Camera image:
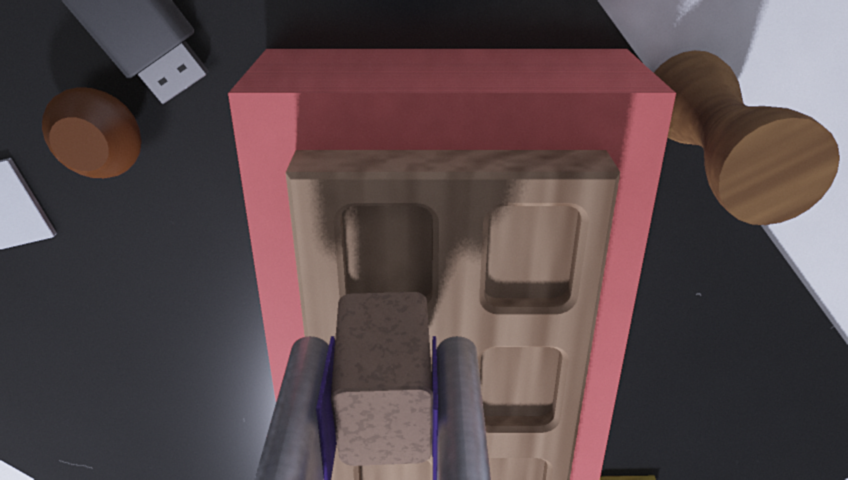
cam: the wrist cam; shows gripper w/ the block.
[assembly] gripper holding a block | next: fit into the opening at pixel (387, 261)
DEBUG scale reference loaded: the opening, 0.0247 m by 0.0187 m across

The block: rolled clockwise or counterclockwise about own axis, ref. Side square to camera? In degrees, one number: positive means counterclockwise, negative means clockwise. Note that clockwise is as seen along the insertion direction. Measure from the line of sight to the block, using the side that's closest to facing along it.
2
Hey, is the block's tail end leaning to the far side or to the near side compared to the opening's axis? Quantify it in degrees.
far side, 9°
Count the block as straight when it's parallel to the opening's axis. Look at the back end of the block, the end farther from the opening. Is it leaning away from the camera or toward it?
Away
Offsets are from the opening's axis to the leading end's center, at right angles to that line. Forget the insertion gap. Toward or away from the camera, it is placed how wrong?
Too far away from the camera
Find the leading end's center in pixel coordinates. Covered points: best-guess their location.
(384, 331)
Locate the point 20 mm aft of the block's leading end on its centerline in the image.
(384, 413)
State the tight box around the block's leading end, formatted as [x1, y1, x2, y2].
[339, 291, 424, 368]
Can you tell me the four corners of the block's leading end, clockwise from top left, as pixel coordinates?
(339, 294), (424, 291), (424, 365), (347, 368)
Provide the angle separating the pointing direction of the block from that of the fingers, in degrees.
11°
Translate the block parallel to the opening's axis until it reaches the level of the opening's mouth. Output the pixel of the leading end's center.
(385, 311)
